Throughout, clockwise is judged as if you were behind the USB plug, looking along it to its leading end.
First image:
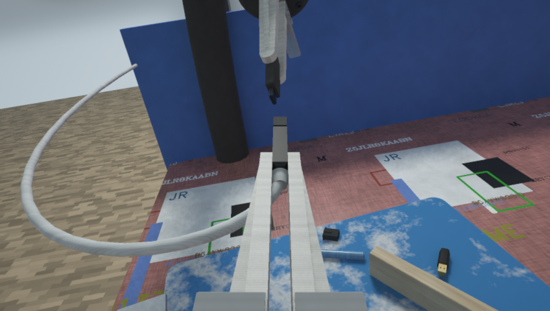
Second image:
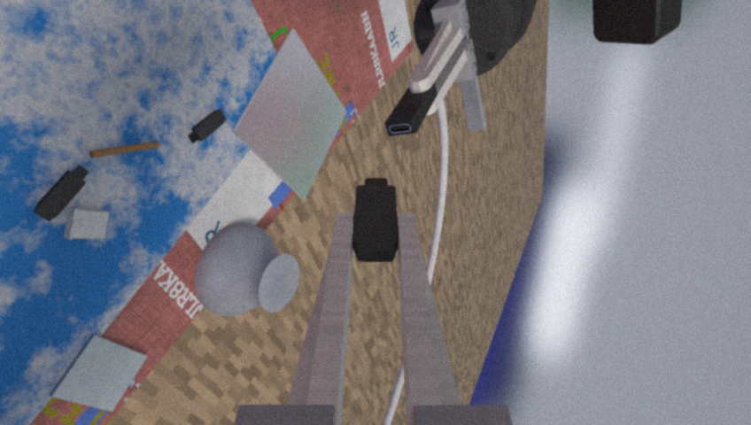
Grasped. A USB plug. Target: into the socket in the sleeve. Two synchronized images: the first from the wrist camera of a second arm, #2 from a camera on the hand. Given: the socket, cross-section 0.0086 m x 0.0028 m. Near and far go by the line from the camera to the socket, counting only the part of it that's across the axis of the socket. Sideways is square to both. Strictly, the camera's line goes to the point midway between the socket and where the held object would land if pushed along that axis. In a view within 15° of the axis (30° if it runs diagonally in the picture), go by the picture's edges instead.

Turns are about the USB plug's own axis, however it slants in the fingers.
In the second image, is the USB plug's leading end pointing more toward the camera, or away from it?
away
